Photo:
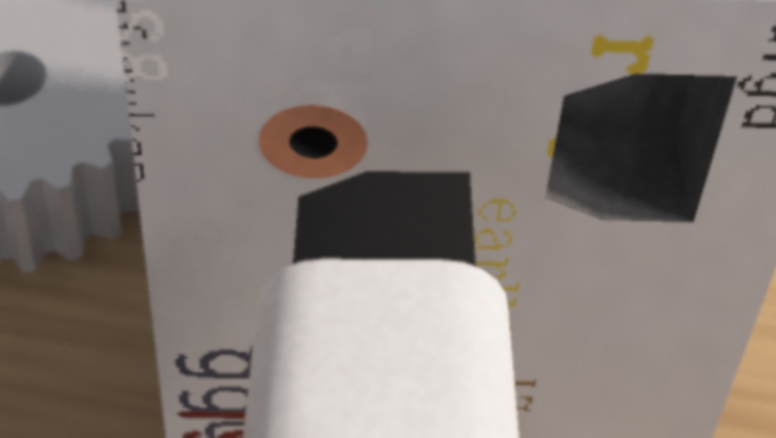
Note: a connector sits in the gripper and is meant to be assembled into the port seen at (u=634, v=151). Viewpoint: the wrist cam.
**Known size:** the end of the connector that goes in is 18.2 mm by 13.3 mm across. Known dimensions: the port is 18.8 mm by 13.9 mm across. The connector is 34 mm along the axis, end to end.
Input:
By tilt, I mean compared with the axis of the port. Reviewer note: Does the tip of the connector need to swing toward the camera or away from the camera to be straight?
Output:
The tip needs to swing 6° toward the camera.
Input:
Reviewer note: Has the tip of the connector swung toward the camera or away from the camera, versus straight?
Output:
The tip has swung 6° away from the camera.
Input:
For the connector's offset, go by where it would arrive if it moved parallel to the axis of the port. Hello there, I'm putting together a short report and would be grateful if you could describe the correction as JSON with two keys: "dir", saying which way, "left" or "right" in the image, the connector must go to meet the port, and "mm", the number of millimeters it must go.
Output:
{"dir": "right", "mm": 21}
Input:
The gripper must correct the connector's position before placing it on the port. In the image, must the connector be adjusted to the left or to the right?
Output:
To the right
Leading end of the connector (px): (383, 252)
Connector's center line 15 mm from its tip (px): (381, 406)
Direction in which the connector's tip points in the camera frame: [0.01, -0.58, 0.82]
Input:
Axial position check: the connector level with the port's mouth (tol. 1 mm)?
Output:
No
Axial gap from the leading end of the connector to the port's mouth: 10 mm
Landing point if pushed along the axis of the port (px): (383, 155)
